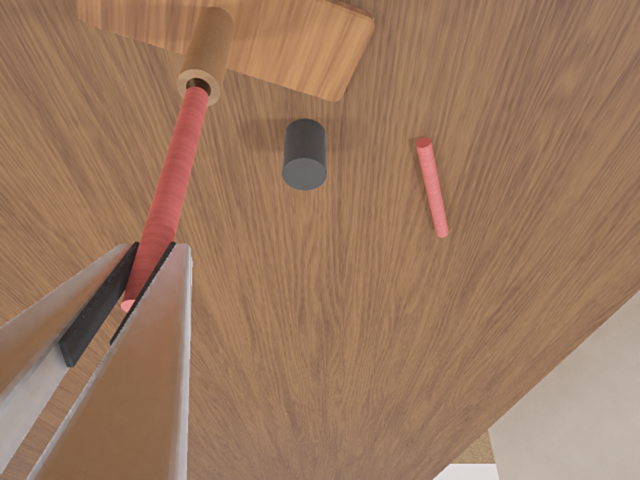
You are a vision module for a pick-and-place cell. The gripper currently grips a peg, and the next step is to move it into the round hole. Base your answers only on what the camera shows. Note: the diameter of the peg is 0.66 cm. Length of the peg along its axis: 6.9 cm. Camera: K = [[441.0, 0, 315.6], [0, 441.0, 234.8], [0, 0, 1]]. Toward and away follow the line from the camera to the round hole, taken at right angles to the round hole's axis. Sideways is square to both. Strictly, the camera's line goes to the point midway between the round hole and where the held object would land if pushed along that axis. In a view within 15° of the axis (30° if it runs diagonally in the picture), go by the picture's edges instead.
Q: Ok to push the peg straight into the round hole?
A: Yes. It's lined up and straight, so push it straight in.
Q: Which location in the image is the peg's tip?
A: (196, 96)
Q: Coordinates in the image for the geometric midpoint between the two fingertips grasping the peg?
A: (157, 251)
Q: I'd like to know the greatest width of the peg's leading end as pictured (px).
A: 24
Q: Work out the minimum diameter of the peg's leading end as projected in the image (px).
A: 18
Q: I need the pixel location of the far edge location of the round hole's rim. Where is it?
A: (195, 98)
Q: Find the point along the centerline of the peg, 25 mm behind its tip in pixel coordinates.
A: (180, 155)
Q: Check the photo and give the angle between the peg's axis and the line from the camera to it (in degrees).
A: 37.1
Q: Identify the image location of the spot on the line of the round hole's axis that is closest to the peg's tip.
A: (196, 95)
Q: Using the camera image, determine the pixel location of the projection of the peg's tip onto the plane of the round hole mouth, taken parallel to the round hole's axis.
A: (198, 89)
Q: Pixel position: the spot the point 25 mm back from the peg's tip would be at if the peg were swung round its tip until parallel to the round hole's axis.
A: (180, 155)
